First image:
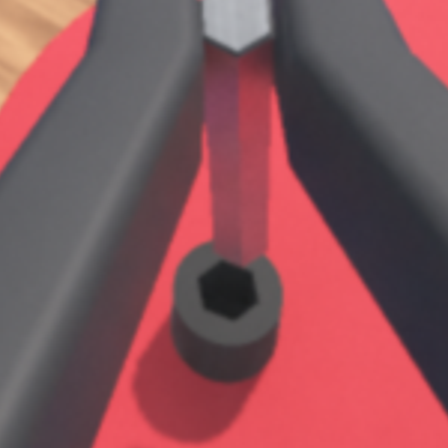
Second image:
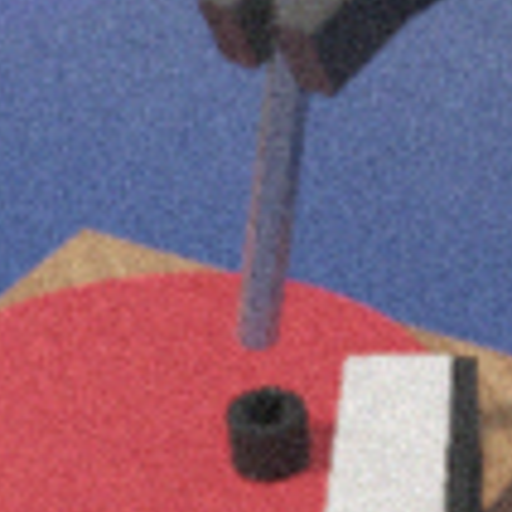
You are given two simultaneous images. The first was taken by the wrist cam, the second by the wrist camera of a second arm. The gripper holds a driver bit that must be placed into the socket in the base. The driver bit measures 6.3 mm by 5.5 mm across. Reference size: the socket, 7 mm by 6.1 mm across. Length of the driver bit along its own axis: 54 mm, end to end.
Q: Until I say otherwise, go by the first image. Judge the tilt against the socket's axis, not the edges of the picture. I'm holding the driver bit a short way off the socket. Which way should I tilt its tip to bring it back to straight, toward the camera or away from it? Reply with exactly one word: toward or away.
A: toward

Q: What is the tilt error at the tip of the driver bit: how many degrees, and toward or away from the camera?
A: 13° away from the camera

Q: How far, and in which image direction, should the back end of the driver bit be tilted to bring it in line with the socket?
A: 2° to the right

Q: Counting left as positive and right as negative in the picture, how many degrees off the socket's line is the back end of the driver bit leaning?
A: 2°

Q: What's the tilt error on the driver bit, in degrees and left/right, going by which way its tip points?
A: 2° right

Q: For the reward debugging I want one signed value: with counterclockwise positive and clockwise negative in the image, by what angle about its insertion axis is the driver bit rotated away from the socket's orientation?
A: -7°

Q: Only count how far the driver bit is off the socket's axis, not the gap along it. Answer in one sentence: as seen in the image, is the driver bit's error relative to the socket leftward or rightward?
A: Its error is rightward.
